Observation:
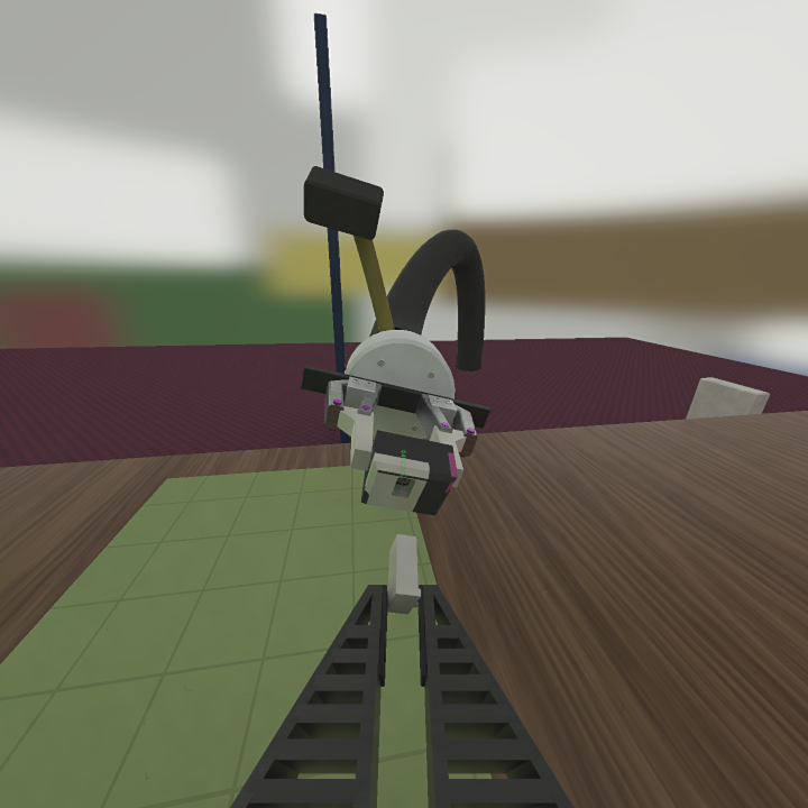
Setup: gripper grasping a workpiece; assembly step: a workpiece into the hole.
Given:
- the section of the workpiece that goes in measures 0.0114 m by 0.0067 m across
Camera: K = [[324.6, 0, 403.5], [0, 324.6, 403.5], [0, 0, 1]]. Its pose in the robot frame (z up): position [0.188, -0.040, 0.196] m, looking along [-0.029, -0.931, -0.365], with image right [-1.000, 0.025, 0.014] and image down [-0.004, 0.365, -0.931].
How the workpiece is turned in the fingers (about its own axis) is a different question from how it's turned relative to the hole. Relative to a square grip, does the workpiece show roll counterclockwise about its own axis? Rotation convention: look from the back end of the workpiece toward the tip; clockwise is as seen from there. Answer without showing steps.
no
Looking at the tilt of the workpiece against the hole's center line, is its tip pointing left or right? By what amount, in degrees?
0 deg
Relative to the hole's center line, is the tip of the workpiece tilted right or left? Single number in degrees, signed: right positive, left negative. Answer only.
0
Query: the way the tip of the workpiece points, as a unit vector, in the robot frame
[-0.02, -0.96, 0.27]
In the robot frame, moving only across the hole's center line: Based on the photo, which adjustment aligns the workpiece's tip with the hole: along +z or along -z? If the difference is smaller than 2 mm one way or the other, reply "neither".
-z
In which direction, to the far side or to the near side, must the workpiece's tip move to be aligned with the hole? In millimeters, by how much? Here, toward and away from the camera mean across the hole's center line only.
far side, 3 mm
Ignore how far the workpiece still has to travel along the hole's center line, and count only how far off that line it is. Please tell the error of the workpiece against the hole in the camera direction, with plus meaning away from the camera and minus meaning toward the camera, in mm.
-3 mm
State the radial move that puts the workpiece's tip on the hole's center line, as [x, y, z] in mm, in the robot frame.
[-0.2, -0.7, -2.6]
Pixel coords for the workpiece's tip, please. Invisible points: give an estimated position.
[402, 543]
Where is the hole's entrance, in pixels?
[403, 487]
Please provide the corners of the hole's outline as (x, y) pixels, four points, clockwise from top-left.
[398, 476], [416, 480], [408, 498], [390, 495]
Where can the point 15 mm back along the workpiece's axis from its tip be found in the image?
[402, 591]
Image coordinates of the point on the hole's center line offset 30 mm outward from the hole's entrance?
[403, 561]
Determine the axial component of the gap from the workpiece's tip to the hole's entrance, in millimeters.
25 mm
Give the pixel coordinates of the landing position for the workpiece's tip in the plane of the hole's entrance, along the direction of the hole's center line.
[402, 483]
